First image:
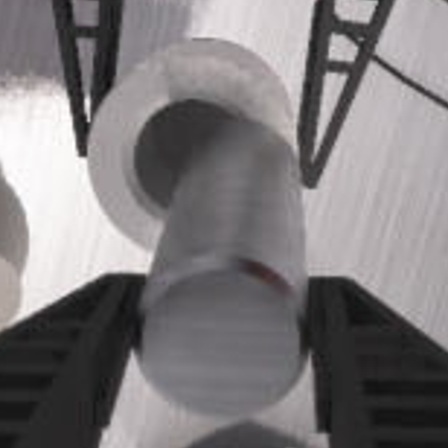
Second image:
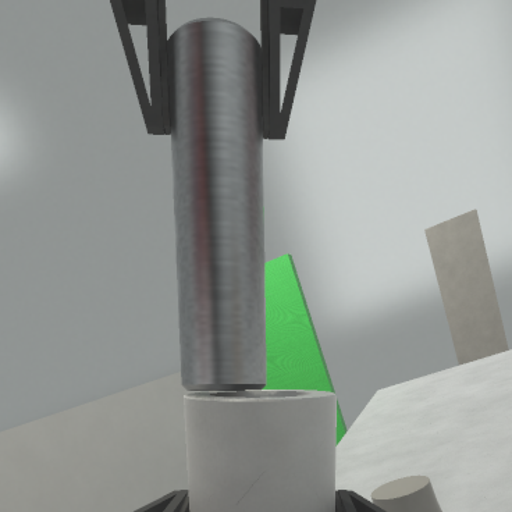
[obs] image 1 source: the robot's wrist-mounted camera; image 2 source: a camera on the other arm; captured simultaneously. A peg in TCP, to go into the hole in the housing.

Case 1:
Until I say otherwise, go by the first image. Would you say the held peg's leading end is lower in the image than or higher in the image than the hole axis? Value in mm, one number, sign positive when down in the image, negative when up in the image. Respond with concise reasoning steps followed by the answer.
Tip at (242, 176), hole at (192, 161)
Gap along the axis ≈ 0.8 mm
Pushed straight in, it lands at (242, 175)
Its miss has a component of 14.7 px down in the image
Scale that way ≈ 5.32 px/mm
Offset = 14.7 / 5.32 = 2.8 mm
=> 2.8

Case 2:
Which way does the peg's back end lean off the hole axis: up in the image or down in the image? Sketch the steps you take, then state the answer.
Tip at (242, 176)
50 mm back along its center line: (231, 264)
If it were straight, that would be at (233, 241)
The difference has a component of 23.5 px down in the image
At about 6.7 px/mm, that's 23.5 / 6.7 = 3.5 mm
Its back end leans asin(3.5 / 50) = 4° that way, so its tip points up in the image
=> Down

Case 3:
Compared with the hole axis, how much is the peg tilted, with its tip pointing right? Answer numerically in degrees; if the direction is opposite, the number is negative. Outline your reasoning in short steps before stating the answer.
Tip at (242, 176)
50 mm back along its center line: (231, 264)
If it were straight, that would be at (233, 241)
The difference has a component of 2.6 px left
At about 6.92 px/mm, that's 2.6 / 6.92 = 0.4 mm
Its back end leans asin(0.4 / 50) = 0° that way
=> 0
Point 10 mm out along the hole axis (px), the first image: (188, 171)
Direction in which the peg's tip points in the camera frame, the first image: [0.00, -0.34, 0.94]
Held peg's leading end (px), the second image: (224, 390)
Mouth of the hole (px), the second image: (260, 393)
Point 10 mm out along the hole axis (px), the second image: (259, 353)
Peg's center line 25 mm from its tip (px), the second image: (221, 289)
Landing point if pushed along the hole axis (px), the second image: (224, 393)
